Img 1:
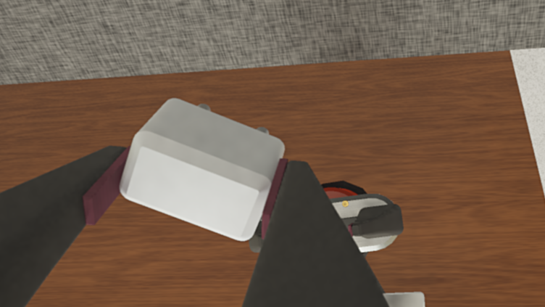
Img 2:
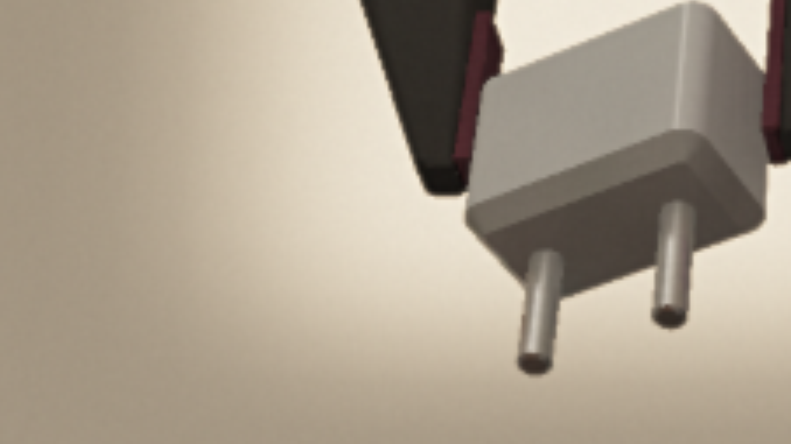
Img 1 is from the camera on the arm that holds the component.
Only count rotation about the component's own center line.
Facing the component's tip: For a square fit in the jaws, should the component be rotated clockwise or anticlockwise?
clockwise
